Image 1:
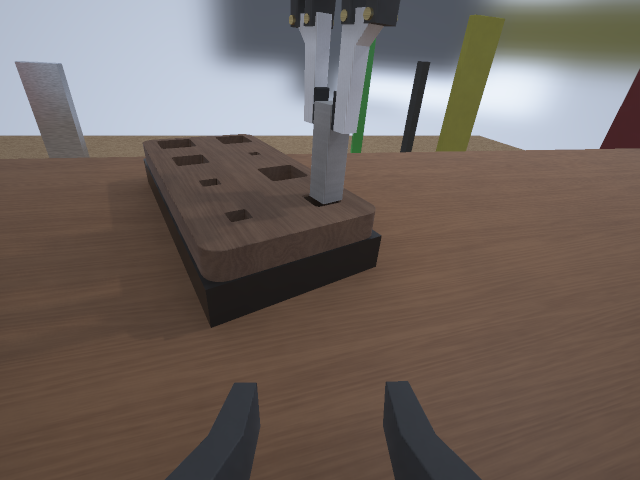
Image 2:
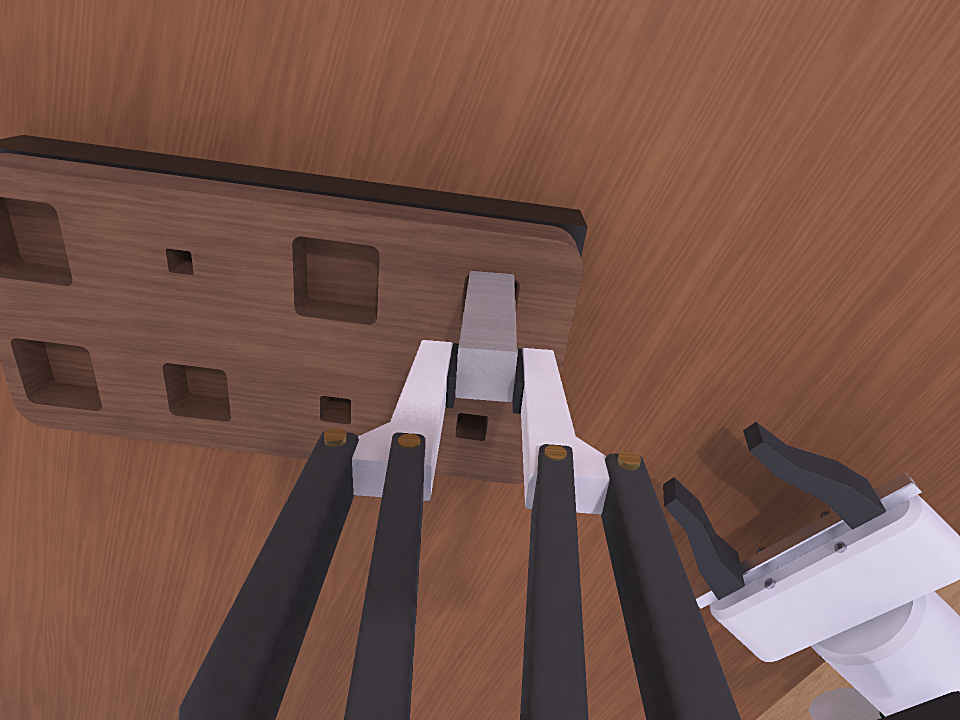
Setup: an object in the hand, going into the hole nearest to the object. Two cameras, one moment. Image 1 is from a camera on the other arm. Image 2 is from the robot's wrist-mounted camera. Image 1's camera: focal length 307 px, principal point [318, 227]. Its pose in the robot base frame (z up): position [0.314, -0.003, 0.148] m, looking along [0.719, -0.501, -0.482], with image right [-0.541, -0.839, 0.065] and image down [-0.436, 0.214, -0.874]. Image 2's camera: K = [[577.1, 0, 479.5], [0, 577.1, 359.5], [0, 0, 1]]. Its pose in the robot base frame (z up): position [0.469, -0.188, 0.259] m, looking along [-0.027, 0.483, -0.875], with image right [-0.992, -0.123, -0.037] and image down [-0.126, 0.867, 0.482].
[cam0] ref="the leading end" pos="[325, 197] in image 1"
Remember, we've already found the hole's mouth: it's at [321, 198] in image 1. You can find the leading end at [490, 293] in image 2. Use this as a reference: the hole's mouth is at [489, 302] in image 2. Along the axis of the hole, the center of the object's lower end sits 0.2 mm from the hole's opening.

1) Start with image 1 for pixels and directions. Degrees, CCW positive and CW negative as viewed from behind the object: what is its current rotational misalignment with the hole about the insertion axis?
3°
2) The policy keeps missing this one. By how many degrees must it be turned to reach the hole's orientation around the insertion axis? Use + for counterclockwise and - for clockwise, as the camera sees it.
-3°
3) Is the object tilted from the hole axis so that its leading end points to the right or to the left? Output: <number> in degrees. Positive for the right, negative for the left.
0
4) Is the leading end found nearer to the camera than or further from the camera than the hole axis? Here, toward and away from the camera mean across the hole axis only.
Further
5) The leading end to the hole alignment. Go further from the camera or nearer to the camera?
Nearer
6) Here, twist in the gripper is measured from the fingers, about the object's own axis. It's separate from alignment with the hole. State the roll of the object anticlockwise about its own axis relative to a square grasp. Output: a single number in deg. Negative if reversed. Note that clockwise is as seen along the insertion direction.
0
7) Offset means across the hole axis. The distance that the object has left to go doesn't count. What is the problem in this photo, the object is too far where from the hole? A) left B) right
B
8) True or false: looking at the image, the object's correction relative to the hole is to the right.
False
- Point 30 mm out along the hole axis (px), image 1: [324, 152]
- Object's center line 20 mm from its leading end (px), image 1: [328, 167]
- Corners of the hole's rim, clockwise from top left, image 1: [302, 195], [325, 191], [340, 201], [317, 206]
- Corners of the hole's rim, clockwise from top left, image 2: [467, 275], [518, 282], [510, 327], [462, 321]
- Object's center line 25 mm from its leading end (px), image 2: [488, 323]
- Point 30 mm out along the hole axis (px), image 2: [487, 340]
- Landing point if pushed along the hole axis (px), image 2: [490, 293]
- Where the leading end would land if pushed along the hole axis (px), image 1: [325, 197]
